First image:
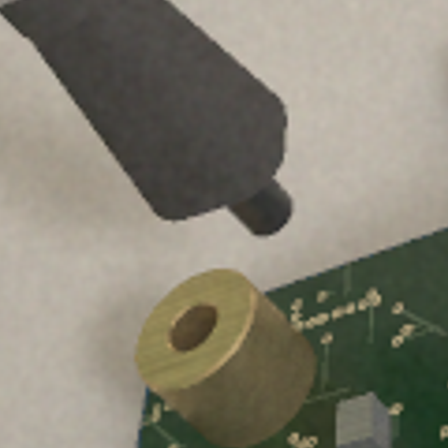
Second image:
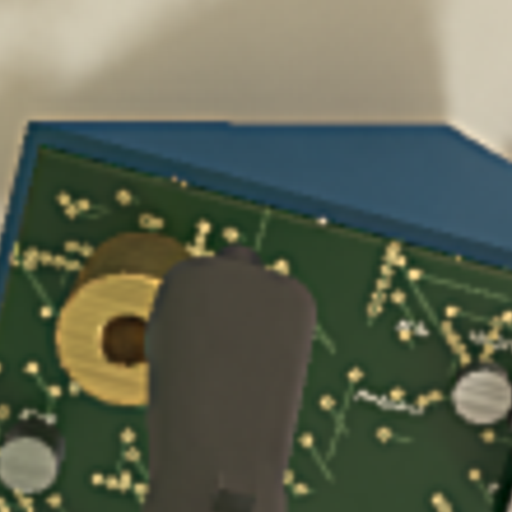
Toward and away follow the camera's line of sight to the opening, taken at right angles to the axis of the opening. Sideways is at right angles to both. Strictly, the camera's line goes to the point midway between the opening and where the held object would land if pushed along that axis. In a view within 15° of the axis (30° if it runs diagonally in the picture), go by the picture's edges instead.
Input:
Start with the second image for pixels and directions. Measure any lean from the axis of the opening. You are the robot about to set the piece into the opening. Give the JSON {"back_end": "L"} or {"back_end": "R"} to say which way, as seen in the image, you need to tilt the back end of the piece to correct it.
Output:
{"back_end": "L"}
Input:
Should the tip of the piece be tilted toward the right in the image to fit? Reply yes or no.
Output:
yes
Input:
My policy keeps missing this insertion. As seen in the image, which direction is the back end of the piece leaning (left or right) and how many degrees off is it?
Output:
Right, 4 degrees
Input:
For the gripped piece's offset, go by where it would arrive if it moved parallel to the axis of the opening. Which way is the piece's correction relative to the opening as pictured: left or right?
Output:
Left
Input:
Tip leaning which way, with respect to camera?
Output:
Toward the camera.
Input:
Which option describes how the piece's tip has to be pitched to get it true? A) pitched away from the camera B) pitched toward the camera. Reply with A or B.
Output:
A
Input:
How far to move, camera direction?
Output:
12.4 mm away from the camera.
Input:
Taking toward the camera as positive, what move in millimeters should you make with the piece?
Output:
-12.4 mm
